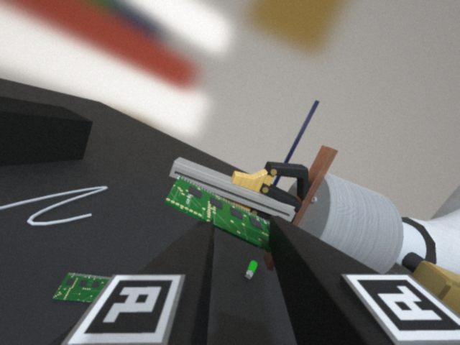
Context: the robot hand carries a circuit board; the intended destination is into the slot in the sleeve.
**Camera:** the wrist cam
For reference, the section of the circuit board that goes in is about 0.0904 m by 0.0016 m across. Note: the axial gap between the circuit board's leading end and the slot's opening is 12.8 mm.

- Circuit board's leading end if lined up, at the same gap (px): (233, 201)
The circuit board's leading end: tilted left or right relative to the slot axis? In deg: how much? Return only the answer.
5.2° left
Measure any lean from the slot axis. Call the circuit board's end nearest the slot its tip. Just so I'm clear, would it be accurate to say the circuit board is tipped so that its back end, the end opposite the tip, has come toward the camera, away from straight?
No
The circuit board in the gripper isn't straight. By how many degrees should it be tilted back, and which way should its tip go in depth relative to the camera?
2.0°, tip away from the camera
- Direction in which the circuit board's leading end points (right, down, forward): [-0.07, -0.29, 0.95]
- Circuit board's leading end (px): (239, 207)
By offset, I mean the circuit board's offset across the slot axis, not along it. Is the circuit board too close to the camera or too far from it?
Too far
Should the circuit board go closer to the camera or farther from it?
Closer
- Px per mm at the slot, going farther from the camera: 1.3
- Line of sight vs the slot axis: 21.6°
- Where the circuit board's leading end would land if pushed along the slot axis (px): (238, 200)
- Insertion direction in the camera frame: [0.02, -0.26, 0.96]
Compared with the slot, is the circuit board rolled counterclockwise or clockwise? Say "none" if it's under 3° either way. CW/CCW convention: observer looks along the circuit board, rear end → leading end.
Clockwise
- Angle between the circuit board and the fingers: 4.6°
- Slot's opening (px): (233, 194)
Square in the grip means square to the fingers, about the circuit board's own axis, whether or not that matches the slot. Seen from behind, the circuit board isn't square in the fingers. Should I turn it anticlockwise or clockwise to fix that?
anticlockwise
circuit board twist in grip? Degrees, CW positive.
+30.0°
